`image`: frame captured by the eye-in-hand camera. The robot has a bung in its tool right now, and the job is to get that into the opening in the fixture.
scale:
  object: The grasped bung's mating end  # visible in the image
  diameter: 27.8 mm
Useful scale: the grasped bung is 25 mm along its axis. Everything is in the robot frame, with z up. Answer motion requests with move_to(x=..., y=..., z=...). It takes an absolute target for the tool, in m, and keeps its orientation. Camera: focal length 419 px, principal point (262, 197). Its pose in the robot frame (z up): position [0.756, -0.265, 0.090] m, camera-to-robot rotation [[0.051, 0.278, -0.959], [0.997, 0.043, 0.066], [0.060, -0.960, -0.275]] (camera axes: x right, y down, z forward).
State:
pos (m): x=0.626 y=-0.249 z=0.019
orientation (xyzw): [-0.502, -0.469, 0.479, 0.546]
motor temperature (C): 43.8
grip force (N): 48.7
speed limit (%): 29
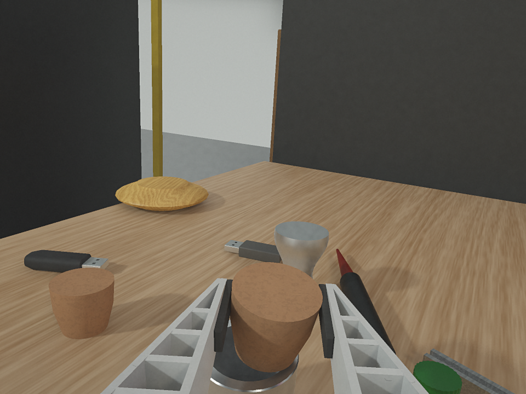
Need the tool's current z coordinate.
0.019

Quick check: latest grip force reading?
48.7 N

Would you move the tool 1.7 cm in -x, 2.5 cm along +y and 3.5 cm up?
move_to(x=0.609, y=-0.224, z=0.054)
